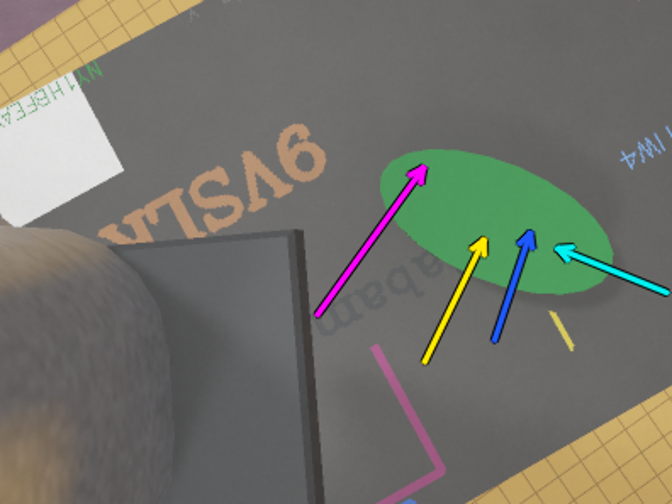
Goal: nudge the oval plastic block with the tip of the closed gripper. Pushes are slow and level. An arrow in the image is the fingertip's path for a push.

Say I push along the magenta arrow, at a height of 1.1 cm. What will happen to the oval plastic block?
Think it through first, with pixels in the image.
The push goes from (317, 314) to (423, 167).
In the image, it goes mostly up.
The center of mass is at (492, 222).
The push's line passes left of the center of mass.
Pushing up, left of the center of mass, turns it clockwise.
Answer: It slides, and turns clockwise by about 30° (seen from above).
